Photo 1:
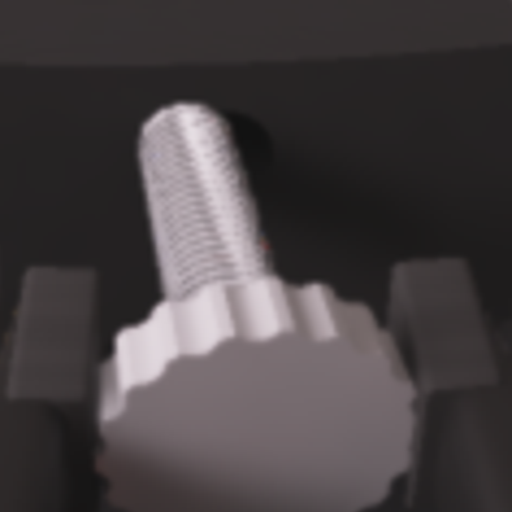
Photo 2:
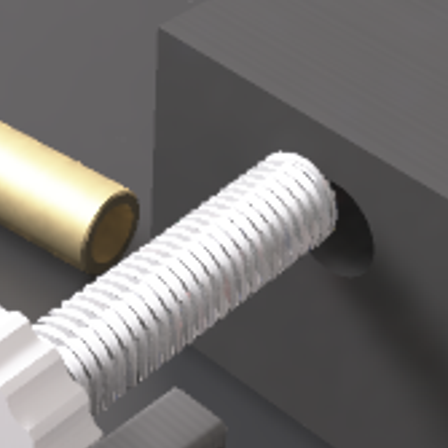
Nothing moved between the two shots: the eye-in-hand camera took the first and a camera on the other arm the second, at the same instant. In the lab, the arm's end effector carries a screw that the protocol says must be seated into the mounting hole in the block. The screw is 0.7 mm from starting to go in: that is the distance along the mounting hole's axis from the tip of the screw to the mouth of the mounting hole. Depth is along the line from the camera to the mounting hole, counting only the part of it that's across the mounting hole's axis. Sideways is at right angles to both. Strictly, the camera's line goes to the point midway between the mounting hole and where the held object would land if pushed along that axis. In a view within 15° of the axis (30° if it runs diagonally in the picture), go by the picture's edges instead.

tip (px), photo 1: [186, 141]
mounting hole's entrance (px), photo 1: [222, 152]
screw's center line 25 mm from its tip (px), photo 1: [210, 247]
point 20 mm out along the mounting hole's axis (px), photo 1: [227, 241]
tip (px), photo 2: [299, 195]
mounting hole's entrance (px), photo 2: [331, 226]
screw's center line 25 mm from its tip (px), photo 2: [168, 293]
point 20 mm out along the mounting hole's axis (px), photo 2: [214, 302]
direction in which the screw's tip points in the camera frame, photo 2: [0.67, -0.33, 0.67]
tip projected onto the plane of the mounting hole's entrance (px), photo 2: [303, 193]
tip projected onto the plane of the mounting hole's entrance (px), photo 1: [185, 139]

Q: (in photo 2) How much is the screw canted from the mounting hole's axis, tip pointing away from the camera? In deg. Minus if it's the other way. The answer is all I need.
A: 5

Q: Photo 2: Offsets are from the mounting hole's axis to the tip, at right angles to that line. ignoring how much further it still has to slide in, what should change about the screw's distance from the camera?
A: make it closer

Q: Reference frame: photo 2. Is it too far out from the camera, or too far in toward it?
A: Too far out from the camera, 1 mm.

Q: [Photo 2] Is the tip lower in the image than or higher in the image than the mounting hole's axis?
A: higher

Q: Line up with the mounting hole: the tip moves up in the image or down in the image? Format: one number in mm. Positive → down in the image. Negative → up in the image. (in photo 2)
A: 5

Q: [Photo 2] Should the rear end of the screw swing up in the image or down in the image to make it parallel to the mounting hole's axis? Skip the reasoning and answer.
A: up

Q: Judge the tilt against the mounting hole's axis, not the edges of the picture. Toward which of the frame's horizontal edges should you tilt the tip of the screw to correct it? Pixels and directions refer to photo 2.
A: Toward the bottom edge

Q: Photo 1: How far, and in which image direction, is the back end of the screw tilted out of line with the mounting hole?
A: 6° to the right

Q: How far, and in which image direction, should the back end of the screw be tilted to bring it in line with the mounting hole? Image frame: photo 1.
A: 6° to the left

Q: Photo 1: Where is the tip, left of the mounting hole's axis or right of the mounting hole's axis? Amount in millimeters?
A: 5 mm left

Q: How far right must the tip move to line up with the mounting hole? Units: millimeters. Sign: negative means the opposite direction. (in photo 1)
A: 5
